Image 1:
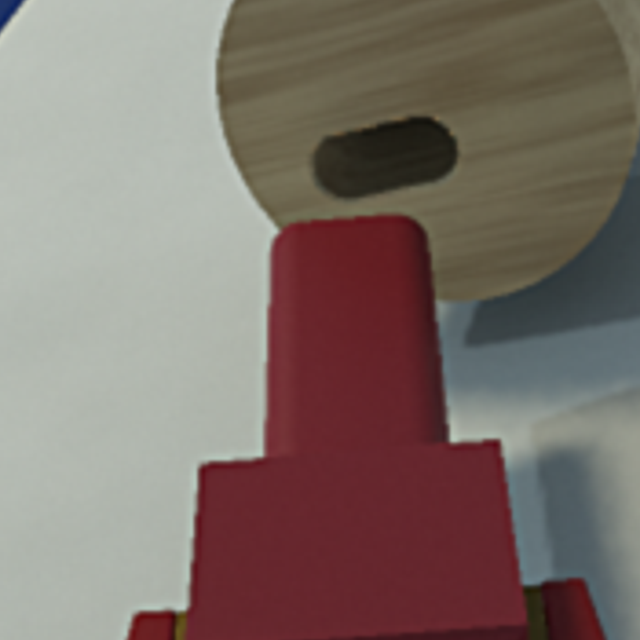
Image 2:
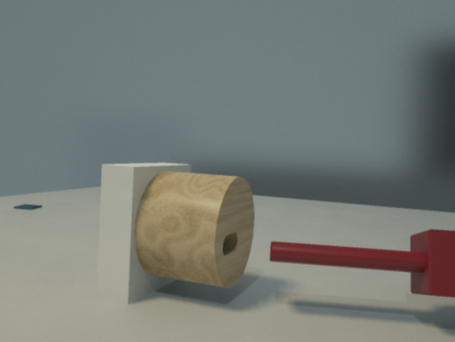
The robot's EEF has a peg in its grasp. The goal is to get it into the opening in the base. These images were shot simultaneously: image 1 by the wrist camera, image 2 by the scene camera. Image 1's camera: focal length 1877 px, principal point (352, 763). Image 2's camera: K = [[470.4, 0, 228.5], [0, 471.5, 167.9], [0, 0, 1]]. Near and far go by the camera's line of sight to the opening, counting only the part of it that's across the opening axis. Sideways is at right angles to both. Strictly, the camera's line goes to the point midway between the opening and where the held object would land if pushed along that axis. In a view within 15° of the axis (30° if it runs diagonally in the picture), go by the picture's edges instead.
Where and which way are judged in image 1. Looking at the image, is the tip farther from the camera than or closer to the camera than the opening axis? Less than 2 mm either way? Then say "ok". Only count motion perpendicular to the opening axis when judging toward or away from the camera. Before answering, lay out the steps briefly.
Image 1: tip at (349, 248), opening at (383, 160)
Image 2: tip at (270, 251), opening at (231, 243)
Let g be the gap along the axis, d the offset away from image 1's camera, and s the offset to the right in image 1
s ≈ 0.8 mm
In image 1 it looks 11.3 mm out along the axis: 0.53 g + 0.85 d = 11.3
In image 2 it looks 18.8 mm out along the axis: 0.94 g - 0.17 d + 0.3 s = 18.8
Solving: g = 19.9 mm, d = 0.9 mm
=> ok
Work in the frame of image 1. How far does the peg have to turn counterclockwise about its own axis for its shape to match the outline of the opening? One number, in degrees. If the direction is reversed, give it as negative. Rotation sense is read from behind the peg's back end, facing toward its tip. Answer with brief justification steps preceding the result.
Across its tip, its midline runs from (275, 254) to (423, 242)
Matched to the opening, that would run from (280, 272) to (419, 224)
So it's rolled about 15° clockwise
=> 15
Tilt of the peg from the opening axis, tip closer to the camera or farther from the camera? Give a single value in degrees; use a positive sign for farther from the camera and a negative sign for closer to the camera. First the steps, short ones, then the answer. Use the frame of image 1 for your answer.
Tip at (349, 248)
50 mm back along its center line: (357, 465)
If it were straight, that would be at (235, 493)
The difference has a component of 66.0 px closer to the camera
At about 7.08 px/mm, that's 66.0 / 7.08 = 9.3 mm
Its back end leans asin(9.3 / 50) = 11° that way, so its tip points farther from the camera
=> 11
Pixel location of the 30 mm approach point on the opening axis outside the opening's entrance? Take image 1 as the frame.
(325, 283)
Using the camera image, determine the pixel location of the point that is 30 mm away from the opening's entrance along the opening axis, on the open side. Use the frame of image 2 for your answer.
(290, 251)
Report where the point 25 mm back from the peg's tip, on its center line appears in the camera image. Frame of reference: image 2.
(323, 255)
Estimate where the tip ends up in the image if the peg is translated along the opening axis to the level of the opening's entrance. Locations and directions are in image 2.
(230, 246)
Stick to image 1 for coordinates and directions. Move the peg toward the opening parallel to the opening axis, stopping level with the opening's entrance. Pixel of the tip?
(386, 168)
